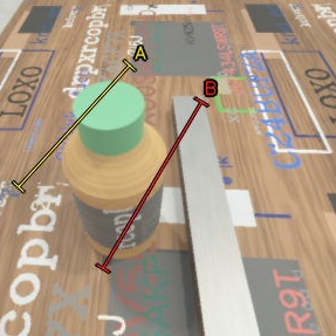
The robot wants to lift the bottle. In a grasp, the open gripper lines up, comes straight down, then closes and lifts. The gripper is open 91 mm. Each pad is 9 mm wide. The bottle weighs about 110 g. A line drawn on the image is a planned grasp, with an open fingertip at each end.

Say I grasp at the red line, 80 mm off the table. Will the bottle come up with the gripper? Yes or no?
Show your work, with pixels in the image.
Open fingertips: [103, 268] and [201, 101]
Way in: clear.
Between the pads: nothing. They close 3 mm to the side of it.
Answer: No
